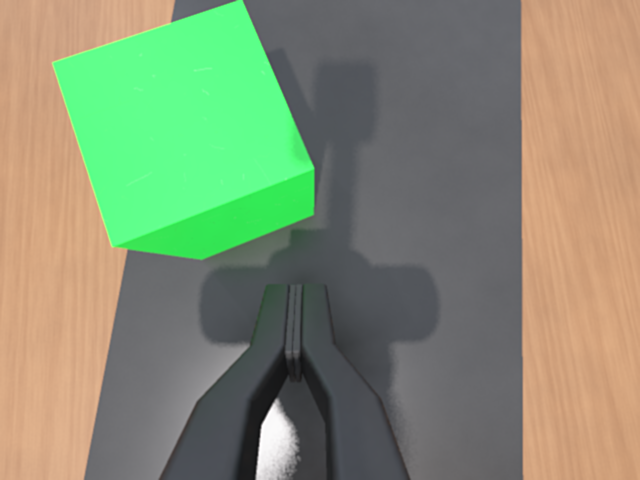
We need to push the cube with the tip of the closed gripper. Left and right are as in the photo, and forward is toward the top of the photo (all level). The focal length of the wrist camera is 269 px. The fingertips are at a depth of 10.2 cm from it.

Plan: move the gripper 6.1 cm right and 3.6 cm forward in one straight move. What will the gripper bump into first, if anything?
Nothing

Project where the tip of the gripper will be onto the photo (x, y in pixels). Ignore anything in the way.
(448, 209)
